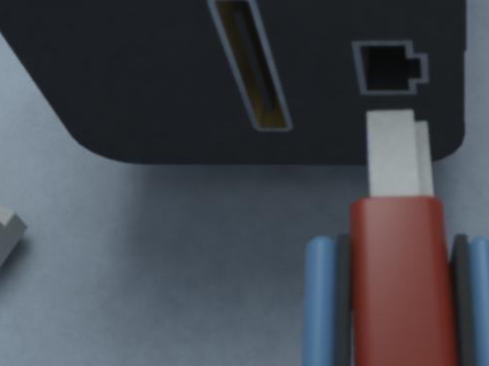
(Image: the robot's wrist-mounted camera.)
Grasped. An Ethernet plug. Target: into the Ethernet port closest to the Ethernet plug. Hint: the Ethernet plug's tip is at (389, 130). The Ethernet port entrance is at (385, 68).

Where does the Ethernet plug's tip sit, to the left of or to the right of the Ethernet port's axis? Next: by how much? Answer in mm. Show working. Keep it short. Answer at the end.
Tip at (389, 130), Ethernet port at (385, 68)
Gap along the axis ≈ 14.0 mm
Pushed straight in, it lands at (392, 56)
Its miss has a component of 6.9 px right
Scale that way ≈ 6.26 px/mm
Offset = 6.9 / 6.26 = 1.1 mm
Answer: Right, 1.1 mm

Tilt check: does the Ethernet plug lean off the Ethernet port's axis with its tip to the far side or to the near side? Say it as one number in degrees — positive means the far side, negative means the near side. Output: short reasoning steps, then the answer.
Tip at (389, 130)
30 mm back along its center line: (400, 328)
If it were straight, that would be at (379, 325)
The difference has a component of 2.8 px to the far side
At about 2.75 px/mm, that's 2.8 / 2.75 = 1.0 mm
Its tail end leans asin(1.0 / 30) = 2° that way, so its tip points to the near side
Answer: -2

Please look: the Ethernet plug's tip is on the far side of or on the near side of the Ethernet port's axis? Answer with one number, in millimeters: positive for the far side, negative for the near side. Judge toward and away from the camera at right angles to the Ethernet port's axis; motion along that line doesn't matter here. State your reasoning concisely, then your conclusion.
Tip at (389, 130), Ethernet port at (385, 68)
Gap along the axis ≈ 14.0 mm
Pushed straight in, it lands at (392, 56)
Its miss has a component of 12.6 px to the near side
Scale that way ≈ 3.78 px/mm
Offset = 12.6 / 3.78 = 3.3 mm
Answer: -3.3

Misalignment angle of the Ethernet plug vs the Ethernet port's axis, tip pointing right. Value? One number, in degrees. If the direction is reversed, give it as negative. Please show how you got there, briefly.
Tip at (389, 130)
30 mm back along its center line: (400, 328)
If it were straight, that would be at (379, 325)
The difference has a component of 22.2 px right
At about 7.71 px/mm, that's 22.2 / 7.71 = 2.9 mm
Its tail end leans asin(2.9 / 30) = 6° that way, so its tip points left
Answer: -6

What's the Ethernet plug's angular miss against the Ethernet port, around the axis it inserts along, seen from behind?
5 degrees clockwise
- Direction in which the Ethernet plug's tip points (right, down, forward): [-0.04, -0.84, 0.54]
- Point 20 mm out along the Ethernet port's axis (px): (379, 176)
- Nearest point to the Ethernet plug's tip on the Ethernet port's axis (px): (381, 141)
